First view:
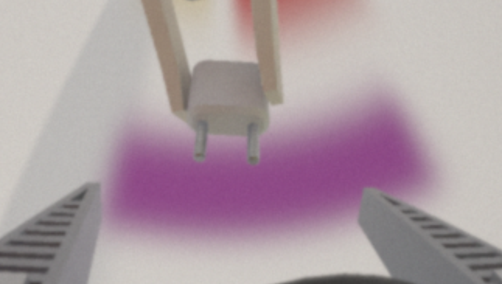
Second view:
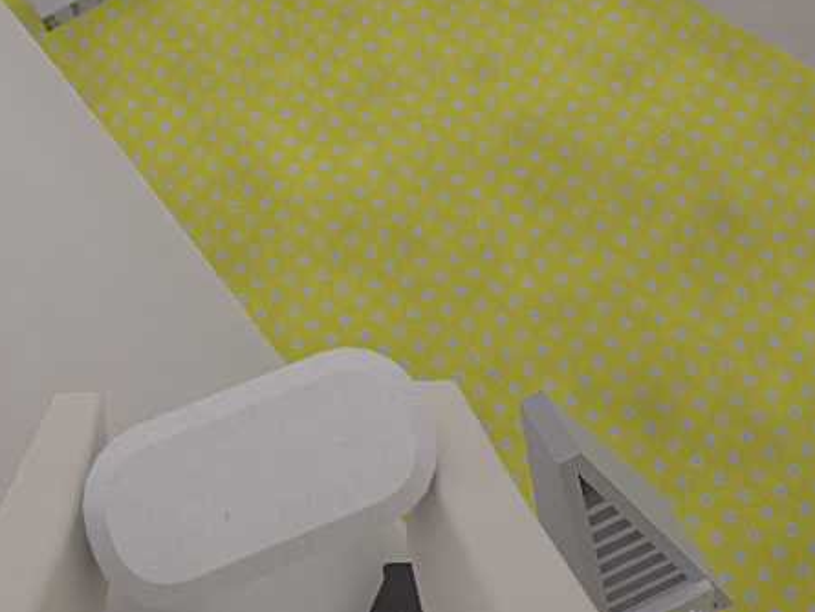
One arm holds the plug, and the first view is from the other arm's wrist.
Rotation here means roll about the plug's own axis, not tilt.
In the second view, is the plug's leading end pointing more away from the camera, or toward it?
Away

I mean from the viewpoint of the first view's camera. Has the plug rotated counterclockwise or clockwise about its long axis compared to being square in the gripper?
Clockwise

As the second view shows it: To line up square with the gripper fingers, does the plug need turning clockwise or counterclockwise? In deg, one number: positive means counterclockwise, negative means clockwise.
-19.2
